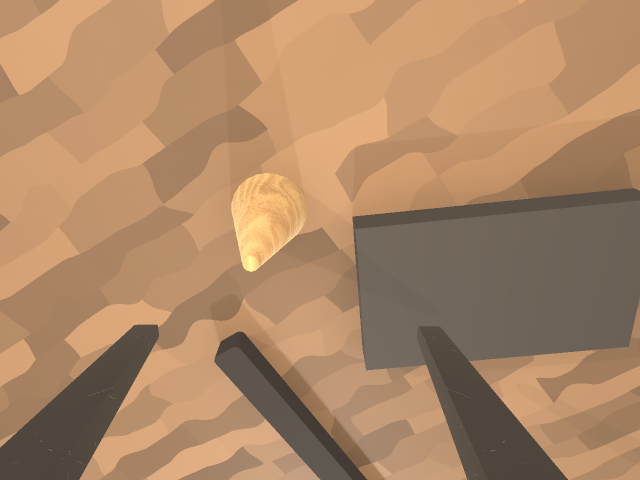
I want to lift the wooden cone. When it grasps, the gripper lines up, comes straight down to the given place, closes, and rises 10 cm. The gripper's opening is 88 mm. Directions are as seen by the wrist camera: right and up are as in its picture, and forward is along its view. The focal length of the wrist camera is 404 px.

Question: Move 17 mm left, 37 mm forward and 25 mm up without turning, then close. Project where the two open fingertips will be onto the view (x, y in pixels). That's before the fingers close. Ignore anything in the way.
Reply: (153, 253) and (357, 255)

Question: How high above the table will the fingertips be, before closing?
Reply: 60 mm

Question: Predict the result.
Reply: It's held firmly, and lifts cleanly.
